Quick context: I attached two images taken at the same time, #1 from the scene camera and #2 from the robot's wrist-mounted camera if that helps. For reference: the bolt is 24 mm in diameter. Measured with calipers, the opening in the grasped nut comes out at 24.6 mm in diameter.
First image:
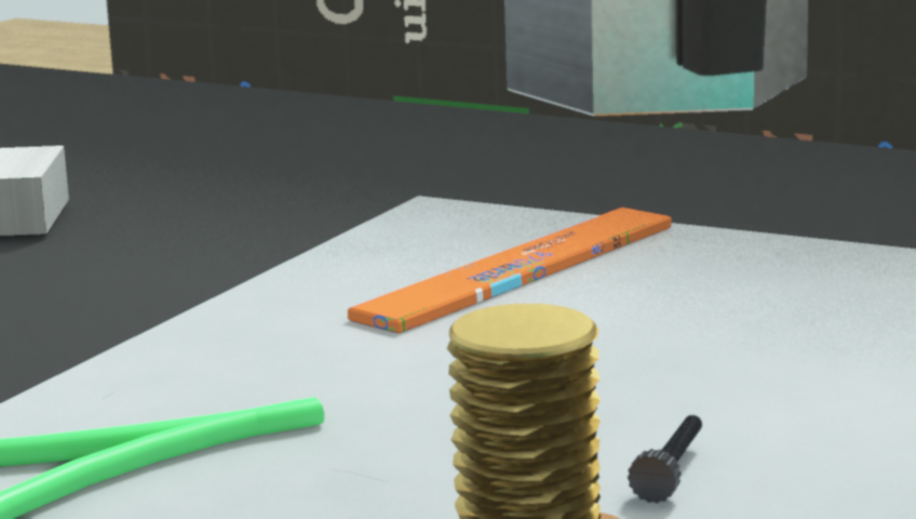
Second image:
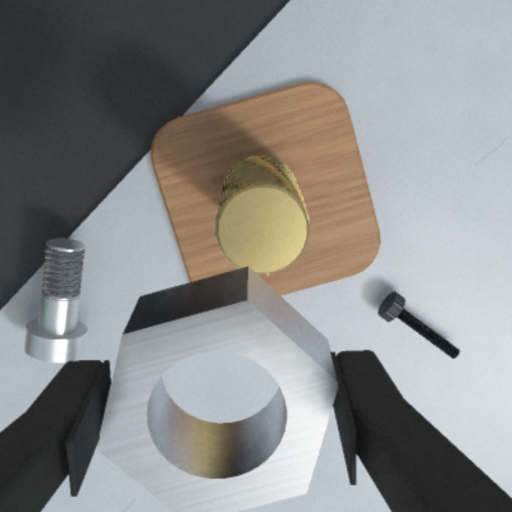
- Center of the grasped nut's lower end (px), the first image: [657, 84]
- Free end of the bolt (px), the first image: [522, 325]
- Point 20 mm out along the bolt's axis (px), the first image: [519, 200]
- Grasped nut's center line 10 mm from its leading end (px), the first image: [656, 17]
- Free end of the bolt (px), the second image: [262, 230]
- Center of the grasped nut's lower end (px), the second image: [222, 367]
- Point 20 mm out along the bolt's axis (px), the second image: [264, 252]
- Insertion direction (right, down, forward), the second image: [-0.04, -0.23, 0.97]
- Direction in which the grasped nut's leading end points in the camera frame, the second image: [-0.03, -0.23, 0.97]
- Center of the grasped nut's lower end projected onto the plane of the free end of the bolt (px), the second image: [227, 304]
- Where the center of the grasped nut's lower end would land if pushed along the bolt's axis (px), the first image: [658, 327]
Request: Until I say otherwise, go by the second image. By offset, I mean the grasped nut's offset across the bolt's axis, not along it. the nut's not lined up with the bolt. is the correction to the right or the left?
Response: to the right
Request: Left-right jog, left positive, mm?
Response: -8.3 mm
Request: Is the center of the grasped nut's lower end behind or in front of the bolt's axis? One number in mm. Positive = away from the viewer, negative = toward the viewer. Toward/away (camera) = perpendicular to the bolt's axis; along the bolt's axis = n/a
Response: 19.4
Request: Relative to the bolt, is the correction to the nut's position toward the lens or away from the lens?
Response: Toward the lens
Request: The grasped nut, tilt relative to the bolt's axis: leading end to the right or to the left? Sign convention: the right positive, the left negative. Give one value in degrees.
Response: 0
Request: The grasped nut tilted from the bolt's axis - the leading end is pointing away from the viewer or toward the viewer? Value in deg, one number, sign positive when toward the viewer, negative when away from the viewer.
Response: 0
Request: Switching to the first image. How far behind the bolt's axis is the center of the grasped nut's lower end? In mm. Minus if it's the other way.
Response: -2.2
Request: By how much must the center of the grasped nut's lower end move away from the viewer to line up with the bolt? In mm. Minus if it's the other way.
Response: 2.2
